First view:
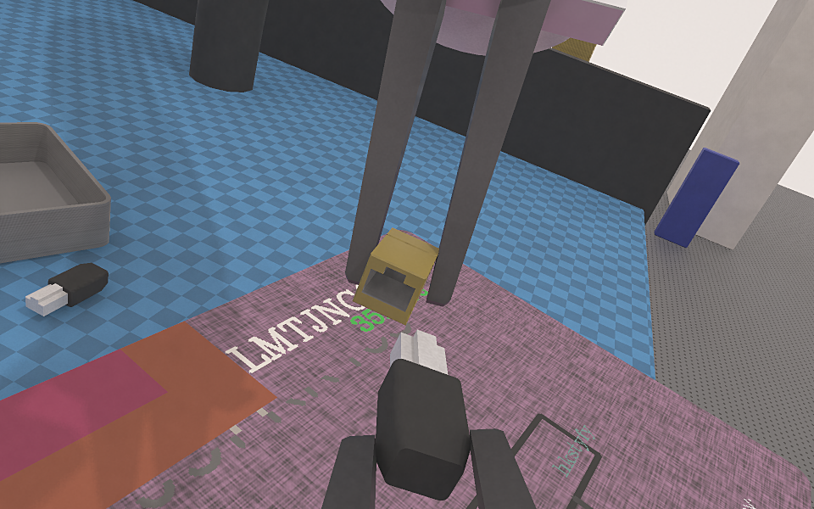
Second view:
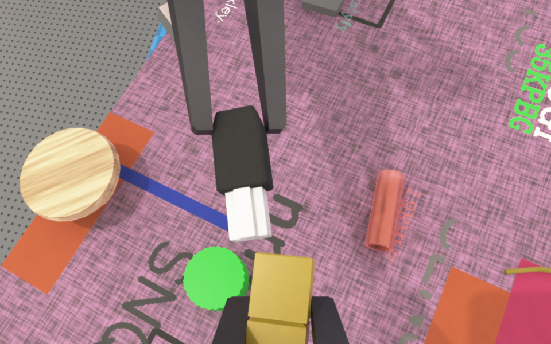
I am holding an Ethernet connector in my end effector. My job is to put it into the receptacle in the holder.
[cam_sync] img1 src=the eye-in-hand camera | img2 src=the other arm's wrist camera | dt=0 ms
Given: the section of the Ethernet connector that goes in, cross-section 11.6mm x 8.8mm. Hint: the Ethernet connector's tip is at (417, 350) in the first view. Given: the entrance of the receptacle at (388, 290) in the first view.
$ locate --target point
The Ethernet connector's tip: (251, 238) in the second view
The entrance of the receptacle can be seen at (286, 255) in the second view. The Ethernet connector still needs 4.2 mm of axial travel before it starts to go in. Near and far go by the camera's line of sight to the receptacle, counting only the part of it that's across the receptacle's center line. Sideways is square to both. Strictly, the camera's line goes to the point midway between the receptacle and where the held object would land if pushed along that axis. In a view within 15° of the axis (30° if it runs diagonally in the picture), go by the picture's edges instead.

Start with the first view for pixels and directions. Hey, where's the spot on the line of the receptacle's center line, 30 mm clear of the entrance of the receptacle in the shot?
(353, 346)

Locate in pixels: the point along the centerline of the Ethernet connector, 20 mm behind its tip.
(420, 401)

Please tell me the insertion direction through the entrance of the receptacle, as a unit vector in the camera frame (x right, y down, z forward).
[0.20, -0.33, 0.92]

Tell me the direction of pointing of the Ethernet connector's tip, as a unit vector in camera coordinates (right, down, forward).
[-0.02, -0.41, 0.91]

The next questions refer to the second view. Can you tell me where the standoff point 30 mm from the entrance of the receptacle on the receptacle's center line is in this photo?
(297, 151)

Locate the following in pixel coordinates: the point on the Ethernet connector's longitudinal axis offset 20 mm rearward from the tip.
(244, 175)

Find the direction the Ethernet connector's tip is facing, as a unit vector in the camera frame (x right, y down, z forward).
[0.13, 0.96, -0.25]

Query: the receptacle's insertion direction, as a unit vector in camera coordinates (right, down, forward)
[-0.11, 0.97, -0.22]

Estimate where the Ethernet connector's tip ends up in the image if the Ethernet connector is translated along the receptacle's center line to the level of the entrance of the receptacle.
(249, 252)

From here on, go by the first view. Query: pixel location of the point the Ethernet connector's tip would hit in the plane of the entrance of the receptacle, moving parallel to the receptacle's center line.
(420, 342)

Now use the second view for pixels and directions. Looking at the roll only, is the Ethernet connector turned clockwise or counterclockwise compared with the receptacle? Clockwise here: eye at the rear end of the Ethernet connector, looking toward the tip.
Clockwise

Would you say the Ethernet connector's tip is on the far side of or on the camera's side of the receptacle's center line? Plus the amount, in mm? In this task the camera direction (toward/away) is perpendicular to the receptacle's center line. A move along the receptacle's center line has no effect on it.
11.5 mm to the far side

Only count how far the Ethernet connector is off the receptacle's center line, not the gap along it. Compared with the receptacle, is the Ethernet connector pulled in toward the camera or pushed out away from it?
Pushed out

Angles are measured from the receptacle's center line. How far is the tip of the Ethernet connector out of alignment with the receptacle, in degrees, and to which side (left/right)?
13 degrees, right

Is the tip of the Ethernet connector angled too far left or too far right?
Too far right

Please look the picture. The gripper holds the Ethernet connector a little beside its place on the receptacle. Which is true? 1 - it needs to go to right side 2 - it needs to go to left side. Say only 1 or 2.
1

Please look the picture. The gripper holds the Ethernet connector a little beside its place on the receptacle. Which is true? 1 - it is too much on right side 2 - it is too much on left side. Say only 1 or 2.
2

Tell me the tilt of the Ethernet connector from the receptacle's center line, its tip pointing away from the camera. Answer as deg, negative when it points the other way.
-2

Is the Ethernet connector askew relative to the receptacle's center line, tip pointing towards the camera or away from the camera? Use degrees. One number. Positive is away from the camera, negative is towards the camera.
-2
